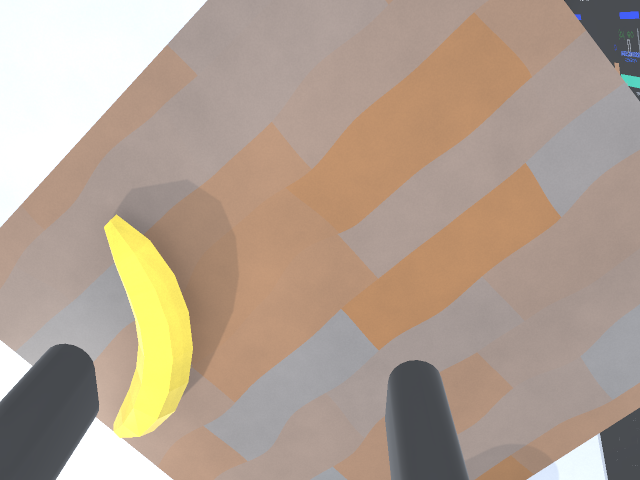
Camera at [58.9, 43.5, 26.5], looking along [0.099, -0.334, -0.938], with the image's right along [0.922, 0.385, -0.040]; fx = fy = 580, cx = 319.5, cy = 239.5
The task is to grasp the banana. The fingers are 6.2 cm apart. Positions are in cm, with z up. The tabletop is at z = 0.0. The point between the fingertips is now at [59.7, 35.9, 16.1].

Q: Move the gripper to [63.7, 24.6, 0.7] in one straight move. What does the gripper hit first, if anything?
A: Nothing

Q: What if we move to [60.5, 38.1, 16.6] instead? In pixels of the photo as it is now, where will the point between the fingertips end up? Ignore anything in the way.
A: [312, 333]

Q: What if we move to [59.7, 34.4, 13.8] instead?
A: [236, 385]

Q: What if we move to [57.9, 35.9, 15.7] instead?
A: [161, 352]
